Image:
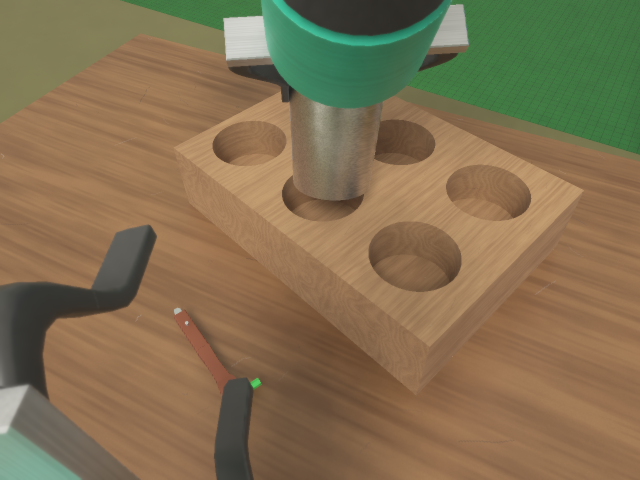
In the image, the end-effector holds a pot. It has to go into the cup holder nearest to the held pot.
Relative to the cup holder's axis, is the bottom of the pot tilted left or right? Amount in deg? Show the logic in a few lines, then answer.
Bottom at [331, 181]
30 mm back along its center line: [334, 127]
If it were straight, that would be at [331, 135]
The difference has a component of 3.2 px right
At about 2.03 px/mm, that's 3.2 / 2.03 = 1.6 mm
Its upper end leans asin(1.6 / 30) = 3° that way, so its bottom points left
=> 3° left
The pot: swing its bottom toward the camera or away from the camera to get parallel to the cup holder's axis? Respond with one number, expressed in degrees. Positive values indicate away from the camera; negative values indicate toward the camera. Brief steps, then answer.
Bottom at [331, 181]
30 mm back along its center line: [334, 127]
If it were straight, that would be at [331, 135]
The difference has a component of 9.3 px away from the camera
At about 1.22 px/mm, that's 9.3 / 1.22 = 7.6 mm
Its upper end leans asin(7.6 / 30) = 15° that way, so its bottom points toward the camera
=> 15
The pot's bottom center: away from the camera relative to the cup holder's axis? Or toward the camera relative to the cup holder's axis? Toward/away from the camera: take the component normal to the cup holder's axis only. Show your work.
Bottom at [331, 181], cup holder at [322, 192]
Gap along the axis ≈ 12.1 mm
Pushed straight in, it lands at [331, 198]
Its miss has a component of 6.6 px toward the camera
Scale that way ≈ 1.24 px/mm
Offset = 6.6 / 1.24 = 5.3 mm
=> toward
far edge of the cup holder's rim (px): [322, 165]
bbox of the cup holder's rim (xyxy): [281, 165, 363, 221]
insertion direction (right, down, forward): [0.02, 0.67, 0.74]
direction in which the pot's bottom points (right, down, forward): [-0.04, 0.84, 0.55]
